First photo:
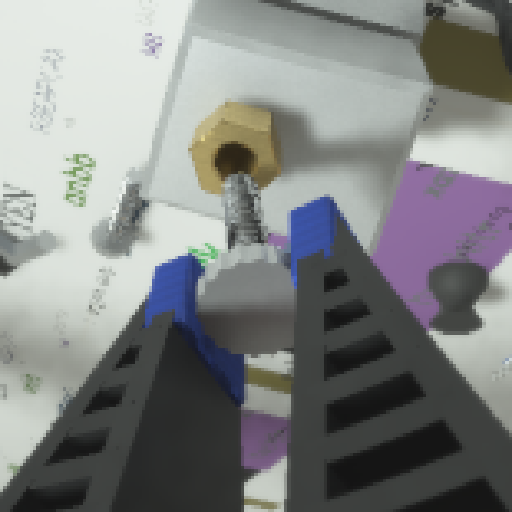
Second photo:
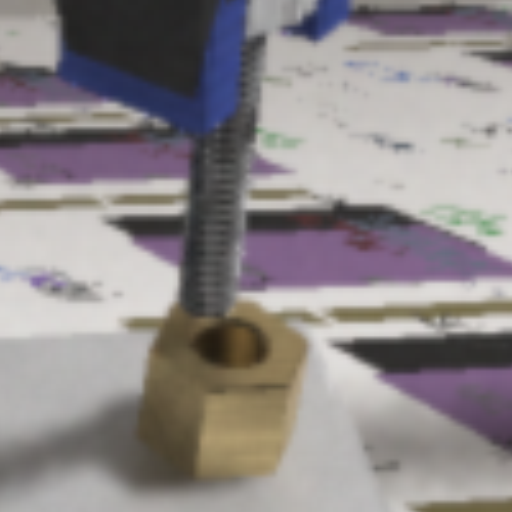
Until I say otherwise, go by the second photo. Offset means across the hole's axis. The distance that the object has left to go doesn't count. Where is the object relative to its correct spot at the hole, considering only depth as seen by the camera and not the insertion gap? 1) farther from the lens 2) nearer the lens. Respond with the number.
1
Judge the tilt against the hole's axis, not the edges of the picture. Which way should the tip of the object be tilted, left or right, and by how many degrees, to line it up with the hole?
Left, 2 degrees
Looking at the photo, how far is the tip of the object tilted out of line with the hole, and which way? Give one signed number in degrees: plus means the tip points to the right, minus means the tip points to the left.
2°
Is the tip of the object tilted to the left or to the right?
The tip is tilted to the right.
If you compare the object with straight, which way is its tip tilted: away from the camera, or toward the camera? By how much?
Away from the camera, 7 degrees
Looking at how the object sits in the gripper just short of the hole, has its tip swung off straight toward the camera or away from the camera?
Its tip has swung 7° away from the camera.
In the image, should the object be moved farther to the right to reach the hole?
Yes
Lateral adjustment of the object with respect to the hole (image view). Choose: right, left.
Right
